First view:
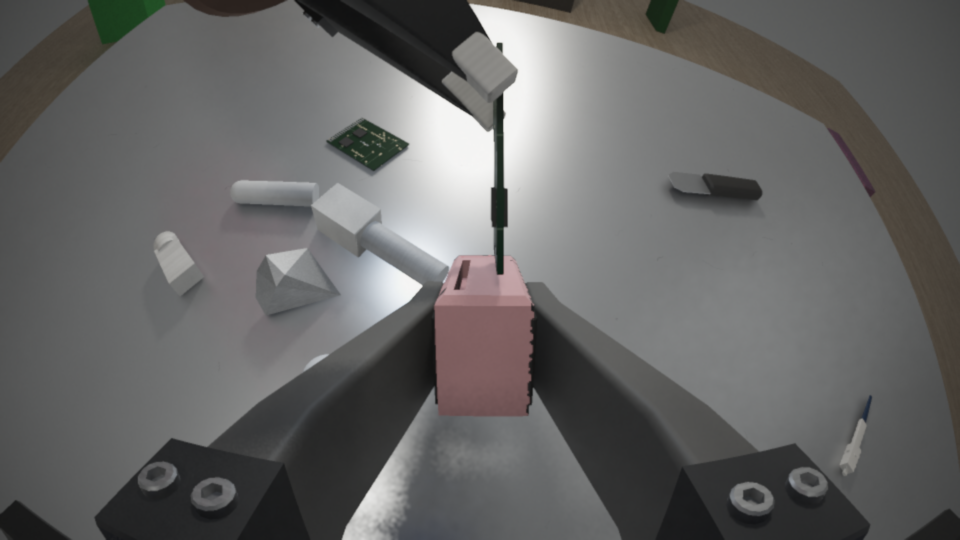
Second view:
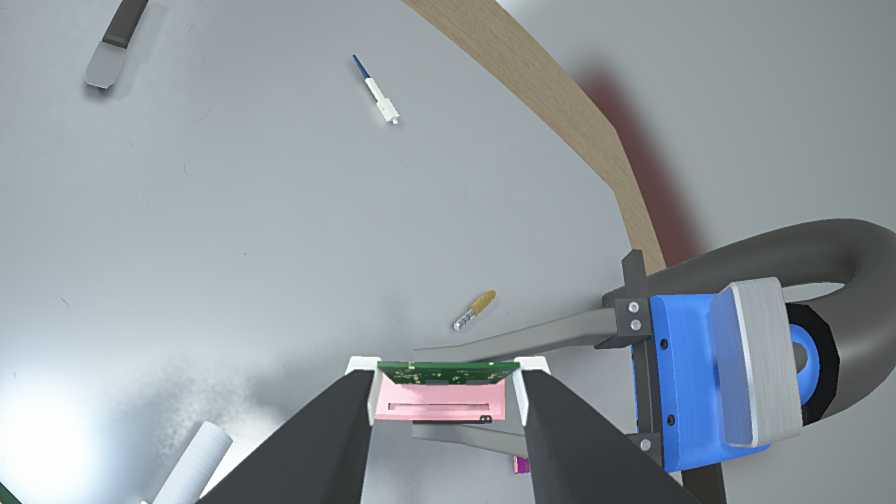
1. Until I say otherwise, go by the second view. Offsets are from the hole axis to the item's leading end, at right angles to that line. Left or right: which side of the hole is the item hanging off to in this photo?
right

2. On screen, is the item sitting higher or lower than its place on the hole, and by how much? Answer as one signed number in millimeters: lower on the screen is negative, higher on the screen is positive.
+9.2 mm

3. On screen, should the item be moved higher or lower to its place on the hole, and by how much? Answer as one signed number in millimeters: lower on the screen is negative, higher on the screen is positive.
-9.2 mm

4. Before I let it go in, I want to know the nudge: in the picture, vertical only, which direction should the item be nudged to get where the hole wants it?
Down
